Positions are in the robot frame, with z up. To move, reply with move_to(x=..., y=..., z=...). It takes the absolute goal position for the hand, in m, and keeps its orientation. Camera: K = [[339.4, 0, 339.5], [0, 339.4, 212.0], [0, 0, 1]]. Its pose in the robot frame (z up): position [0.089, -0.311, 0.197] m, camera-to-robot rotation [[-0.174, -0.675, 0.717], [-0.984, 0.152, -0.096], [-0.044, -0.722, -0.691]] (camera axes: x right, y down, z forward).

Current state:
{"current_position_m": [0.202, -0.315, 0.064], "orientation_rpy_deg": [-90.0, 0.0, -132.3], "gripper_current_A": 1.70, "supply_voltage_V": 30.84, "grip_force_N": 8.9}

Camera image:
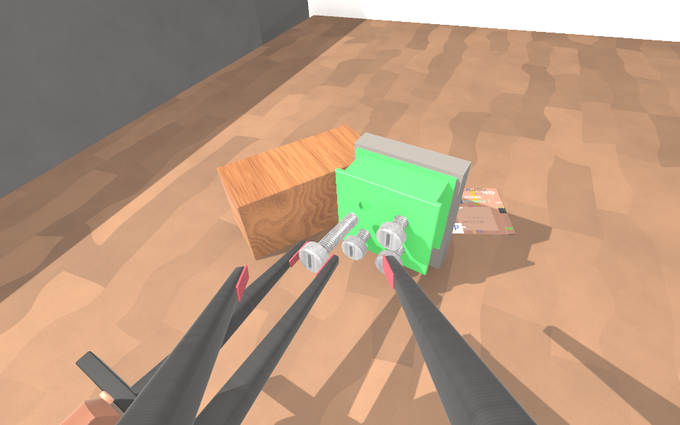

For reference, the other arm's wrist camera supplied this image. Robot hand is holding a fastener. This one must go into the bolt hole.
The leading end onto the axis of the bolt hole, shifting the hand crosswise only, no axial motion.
move_to(x=0.201, y=-0.316, z=0.064)

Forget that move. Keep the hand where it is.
move_to(x=0.202, y=-0.315, z=0.064)
